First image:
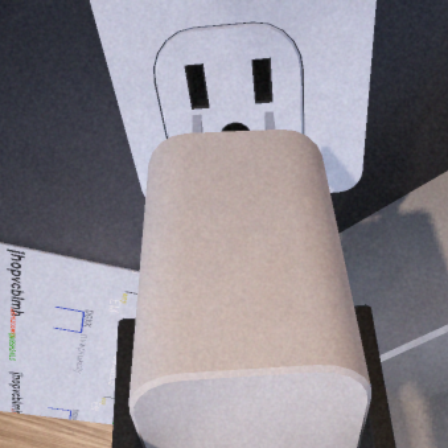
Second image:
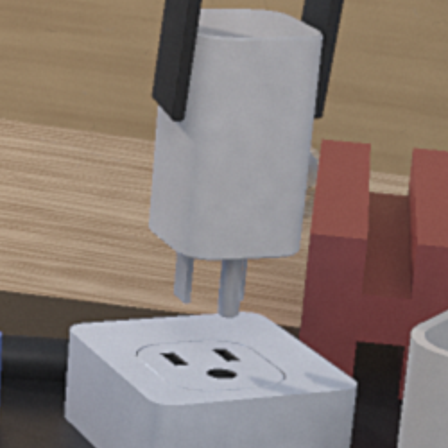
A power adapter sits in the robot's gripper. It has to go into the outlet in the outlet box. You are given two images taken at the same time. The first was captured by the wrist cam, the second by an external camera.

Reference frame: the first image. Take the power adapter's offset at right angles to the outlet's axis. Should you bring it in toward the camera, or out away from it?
In toward the camera

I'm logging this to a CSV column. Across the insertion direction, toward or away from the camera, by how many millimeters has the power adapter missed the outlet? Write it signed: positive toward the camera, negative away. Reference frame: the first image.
-1.1

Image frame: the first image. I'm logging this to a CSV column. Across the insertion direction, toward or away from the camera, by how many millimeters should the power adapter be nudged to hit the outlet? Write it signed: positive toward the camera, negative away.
1.1

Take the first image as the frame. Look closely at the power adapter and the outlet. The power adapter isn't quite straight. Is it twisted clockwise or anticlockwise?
clockwise

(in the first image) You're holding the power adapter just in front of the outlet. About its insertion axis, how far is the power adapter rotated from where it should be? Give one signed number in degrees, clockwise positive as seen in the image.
+2.7°
